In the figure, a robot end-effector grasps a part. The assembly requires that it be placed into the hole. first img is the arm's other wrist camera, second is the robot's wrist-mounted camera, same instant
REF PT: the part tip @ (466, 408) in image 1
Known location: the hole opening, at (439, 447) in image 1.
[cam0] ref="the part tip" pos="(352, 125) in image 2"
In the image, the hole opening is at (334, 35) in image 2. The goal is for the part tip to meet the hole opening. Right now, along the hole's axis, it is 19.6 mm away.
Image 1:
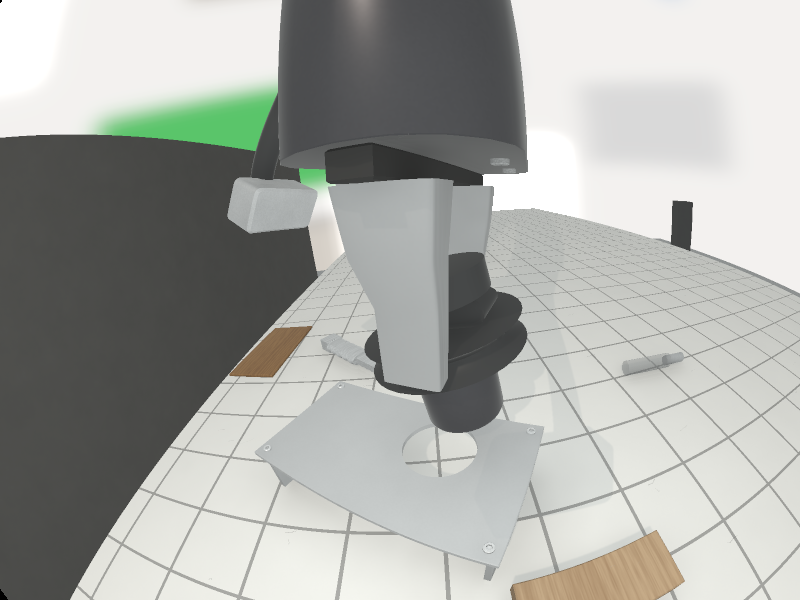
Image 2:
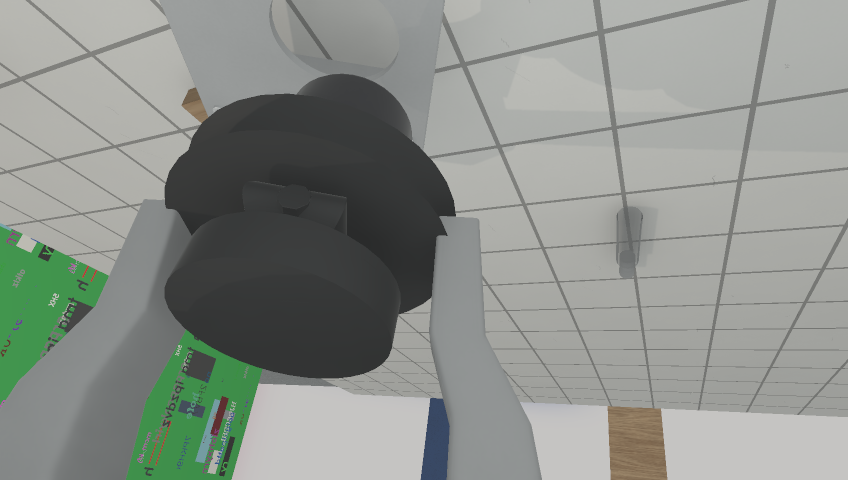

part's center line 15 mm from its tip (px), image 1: (458, 379)
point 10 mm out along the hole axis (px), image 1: (437, 432)
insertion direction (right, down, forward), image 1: [0.12, 0.93, 0.33]
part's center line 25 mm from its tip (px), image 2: (328, 194)
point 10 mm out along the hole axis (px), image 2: (326, 63)
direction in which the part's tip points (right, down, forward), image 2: [0.13, -0.76, 0.64]
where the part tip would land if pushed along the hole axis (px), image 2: (366, 70)
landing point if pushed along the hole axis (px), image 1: (467, 440)

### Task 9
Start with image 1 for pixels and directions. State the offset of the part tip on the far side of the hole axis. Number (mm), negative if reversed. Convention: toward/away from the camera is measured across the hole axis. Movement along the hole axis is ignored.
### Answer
3.2

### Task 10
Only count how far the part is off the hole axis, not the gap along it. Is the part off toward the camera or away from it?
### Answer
away

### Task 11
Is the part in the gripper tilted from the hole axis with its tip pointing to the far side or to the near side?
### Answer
near side

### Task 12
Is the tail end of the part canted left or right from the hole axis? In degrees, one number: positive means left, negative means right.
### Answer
10.8

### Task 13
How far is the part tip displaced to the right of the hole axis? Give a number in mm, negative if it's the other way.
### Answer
12.4

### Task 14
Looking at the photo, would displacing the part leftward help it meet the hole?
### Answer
Yes

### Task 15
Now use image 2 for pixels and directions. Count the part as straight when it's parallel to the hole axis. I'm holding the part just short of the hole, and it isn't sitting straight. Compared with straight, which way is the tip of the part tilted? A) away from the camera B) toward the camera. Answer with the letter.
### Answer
A

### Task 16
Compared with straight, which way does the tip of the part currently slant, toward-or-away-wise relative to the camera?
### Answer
Away from the camera

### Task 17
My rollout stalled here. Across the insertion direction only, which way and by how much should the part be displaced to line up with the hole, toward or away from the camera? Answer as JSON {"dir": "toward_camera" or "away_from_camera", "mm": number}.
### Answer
{"dir": "toward_camera", "mm": 7.7}

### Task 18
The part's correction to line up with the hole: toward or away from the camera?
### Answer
Toward
